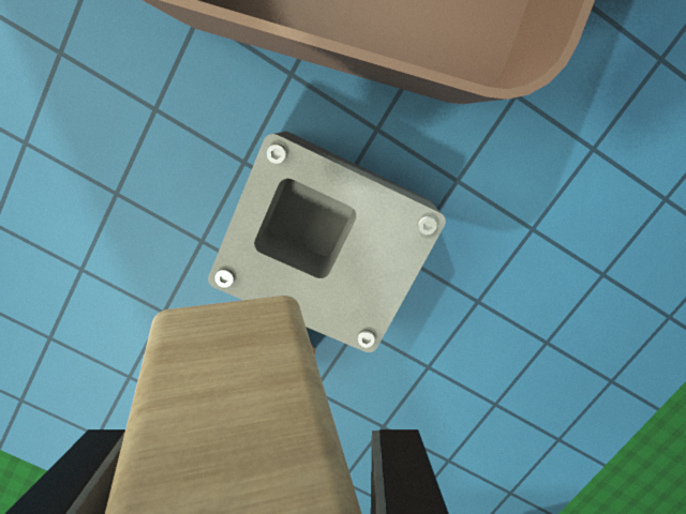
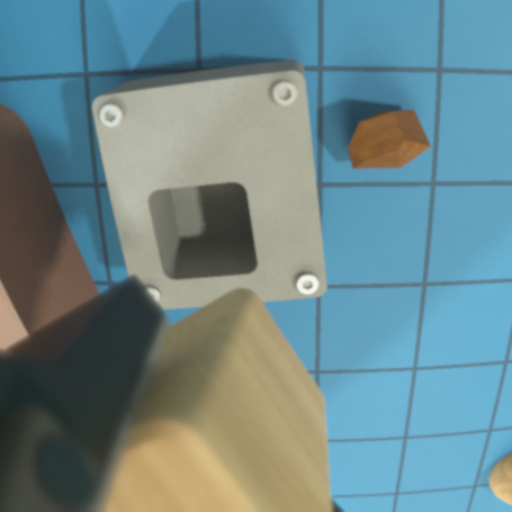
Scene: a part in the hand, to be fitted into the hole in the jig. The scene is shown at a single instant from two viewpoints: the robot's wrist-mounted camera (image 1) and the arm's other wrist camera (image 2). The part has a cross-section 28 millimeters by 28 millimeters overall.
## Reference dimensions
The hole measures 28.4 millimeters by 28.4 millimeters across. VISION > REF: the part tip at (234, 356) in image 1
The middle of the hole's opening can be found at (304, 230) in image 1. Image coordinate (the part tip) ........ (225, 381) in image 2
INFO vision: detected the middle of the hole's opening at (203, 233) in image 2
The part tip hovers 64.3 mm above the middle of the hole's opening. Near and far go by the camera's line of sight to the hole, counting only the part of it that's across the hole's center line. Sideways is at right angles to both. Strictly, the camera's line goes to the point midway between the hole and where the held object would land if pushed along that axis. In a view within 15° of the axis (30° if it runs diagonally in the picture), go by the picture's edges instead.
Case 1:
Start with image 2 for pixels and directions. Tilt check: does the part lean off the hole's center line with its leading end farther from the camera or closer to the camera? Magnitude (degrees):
farther, 16°
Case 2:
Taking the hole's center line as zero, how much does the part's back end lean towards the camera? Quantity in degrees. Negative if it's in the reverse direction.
+16
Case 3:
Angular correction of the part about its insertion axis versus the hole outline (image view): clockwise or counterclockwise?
clockwise
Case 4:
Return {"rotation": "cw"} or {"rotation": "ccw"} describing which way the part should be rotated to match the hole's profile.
{"rotation": "cw"}
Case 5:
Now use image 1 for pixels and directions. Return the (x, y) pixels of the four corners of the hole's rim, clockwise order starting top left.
(282, 174), (360, 210), (325, 281), (250, 248)
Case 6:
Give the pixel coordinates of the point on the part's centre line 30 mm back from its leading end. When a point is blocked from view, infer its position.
(239, 481)
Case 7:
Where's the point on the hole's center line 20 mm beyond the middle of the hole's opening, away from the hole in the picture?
(297, 246)
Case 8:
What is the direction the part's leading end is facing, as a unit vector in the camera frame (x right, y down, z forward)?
[-0.26, -0.41, 0.87]
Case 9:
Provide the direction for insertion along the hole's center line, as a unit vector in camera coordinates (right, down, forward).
[0.00, -0.29, 0.96]
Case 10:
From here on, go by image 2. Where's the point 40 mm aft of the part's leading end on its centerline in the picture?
(178, 500)
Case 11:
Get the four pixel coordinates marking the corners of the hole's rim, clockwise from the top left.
(145, 191), (245, 180), (259, 273), (165, 280)
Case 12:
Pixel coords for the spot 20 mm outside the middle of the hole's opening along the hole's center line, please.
(190, 264)
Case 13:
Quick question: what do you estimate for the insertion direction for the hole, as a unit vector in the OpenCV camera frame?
[0.00, -0.29, 0.96]
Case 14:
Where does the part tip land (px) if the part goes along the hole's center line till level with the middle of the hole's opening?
(251, 238)
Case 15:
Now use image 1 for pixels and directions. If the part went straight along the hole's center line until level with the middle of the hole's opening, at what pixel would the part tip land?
(281, 260)
